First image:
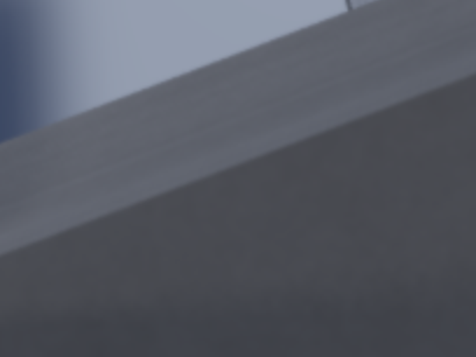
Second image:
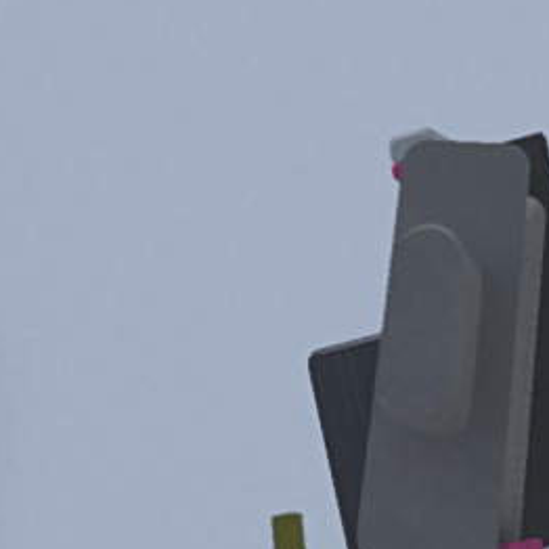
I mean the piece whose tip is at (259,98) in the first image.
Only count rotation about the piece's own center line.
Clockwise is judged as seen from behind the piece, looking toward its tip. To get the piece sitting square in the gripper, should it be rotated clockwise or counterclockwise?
Clockwise
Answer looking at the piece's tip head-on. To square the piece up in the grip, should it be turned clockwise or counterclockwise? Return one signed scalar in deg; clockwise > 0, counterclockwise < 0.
-16
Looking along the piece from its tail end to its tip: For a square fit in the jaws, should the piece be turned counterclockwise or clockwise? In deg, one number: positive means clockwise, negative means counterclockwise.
16
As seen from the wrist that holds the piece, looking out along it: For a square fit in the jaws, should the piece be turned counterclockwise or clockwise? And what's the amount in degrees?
16 degrees clockwise
